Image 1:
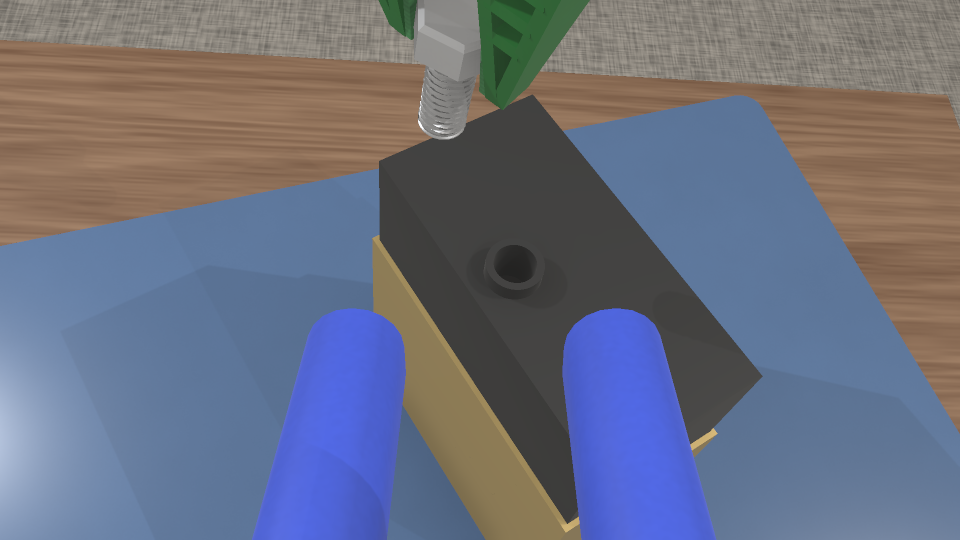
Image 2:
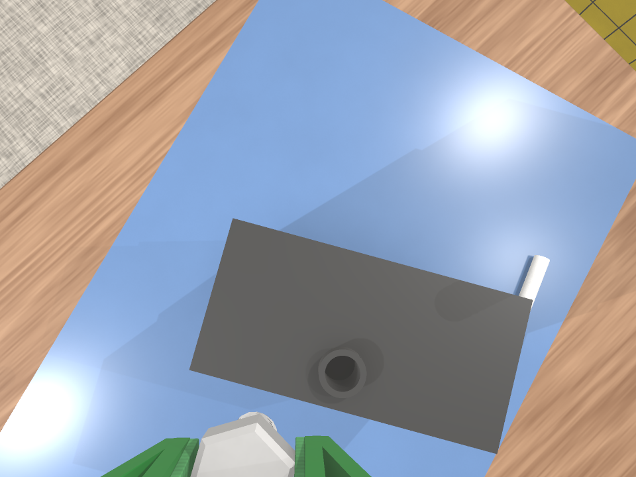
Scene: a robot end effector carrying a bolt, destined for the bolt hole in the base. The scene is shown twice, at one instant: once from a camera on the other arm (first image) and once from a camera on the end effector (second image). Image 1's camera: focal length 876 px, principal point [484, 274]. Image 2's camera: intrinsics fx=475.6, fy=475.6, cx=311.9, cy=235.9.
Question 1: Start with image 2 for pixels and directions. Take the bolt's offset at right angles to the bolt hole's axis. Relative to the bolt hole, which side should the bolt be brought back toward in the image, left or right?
Right
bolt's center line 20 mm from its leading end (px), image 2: [247, 459]
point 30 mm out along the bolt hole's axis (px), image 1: [531, 203]
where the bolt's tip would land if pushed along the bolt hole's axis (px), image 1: [432, 220]
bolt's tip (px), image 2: [254, 435]
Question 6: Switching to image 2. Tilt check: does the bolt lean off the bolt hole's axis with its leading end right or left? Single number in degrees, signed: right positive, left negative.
-2
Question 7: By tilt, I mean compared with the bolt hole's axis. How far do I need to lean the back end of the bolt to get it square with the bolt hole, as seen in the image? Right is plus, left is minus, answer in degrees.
-2°
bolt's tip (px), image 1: [441, 122]
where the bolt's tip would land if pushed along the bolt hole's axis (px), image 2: [267, 392]
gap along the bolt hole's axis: 44 mm
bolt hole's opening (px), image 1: [515, 263]
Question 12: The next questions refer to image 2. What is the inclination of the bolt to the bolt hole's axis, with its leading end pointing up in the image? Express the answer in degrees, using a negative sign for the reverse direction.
-4
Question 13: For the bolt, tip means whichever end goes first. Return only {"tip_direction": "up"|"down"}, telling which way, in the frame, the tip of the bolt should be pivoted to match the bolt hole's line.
{"tip_direction": "up"}
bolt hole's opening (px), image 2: [342, 373]
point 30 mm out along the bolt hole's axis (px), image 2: [351, 395]
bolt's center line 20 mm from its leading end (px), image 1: [452, 62]
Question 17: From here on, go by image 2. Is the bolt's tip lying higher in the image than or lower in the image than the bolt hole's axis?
lower
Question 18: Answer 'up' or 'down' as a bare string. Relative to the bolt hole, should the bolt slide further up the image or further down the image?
up
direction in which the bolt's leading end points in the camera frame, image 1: [-0.17, 0.52, 0.84]
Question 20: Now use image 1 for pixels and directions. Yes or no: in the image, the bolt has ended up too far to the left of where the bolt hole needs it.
Yes
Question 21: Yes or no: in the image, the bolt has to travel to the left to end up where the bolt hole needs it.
No
